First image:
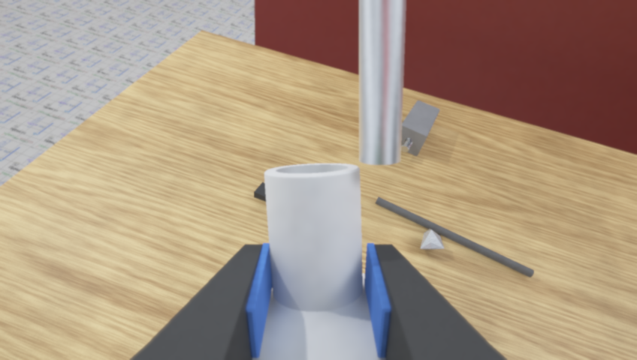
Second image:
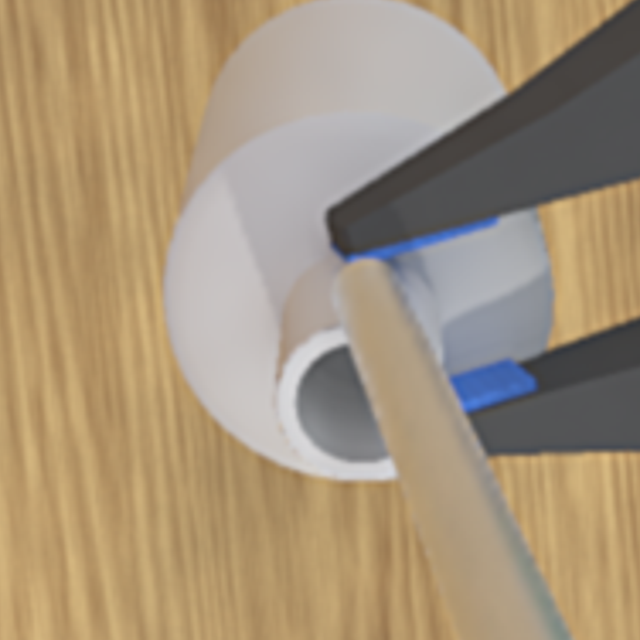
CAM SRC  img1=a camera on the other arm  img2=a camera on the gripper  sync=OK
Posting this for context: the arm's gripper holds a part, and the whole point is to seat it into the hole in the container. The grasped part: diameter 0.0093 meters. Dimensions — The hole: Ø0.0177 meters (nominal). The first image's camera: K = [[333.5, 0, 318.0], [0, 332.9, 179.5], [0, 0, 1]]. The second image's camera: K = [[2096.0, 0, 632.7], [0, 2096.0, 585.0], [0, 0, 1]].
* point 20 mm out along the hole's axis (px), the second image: (361, 463)
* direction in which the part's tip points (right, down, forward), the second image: [-0.24, -0.41, 0.88]
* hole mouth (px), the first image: (312, 168)
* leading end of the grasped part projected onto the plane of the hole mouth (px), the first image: (379, 168)
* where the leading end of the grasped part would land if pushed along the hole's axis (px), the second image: (367, 288)
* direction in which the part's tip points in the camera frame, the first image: [0.03, 0.96, 0.28]
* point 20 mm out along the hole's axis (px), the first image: (307, 84)
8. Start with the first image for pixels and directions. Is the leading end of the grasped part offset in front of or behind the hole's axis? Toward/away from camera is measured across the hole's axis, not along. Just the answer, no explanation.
in front
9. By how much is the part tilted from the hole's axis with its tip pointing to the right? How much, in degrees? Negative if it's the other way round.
-1.1
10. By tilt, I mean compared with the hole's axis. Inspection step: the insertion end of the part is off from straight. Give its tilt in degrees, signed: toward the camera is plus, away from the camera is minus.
-7.2°
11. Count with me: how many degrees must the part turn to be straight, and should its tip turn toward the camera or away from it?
7.2 degrees, toward the camera.
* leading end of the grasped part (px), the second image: (367, 293)
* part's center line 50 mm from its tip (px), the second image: (423, 424)
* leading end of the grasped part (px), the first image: (379, 160)
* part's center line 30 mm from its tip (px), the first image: (382, 16)
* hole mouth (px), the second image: (361, 403)
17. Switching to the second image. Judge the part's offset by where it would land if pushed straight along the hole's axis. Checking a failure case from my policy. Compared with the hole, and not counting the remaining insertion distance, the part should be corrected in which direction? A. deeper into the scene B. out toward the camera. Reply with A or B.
A
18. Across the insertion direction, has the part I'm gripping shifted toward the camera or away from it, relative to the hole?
It has shifted toward the camera.
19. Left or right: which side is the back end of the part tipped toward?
Right
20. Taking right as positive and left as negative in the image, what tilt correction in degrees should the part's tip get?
6.9°
